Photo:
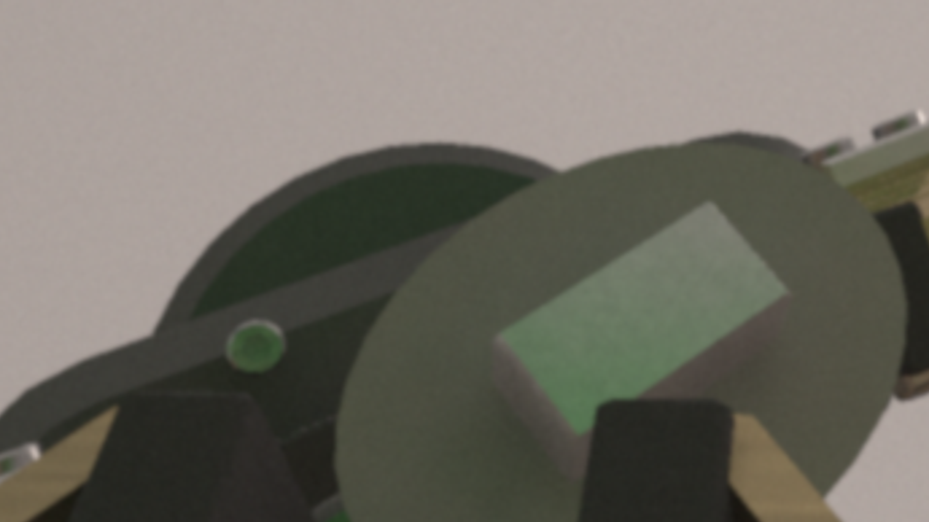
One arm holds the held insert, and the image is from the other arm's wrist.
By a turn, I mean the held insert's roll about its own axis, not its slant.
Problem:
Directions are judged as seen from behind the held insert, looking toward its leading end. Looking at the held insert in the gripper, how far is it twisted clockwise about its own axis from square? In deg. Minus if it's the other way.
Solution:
12
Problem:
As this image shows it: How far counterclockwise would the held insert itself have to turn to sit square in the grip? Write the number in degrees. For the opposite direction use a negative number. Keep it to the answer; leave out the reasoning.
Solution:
-12
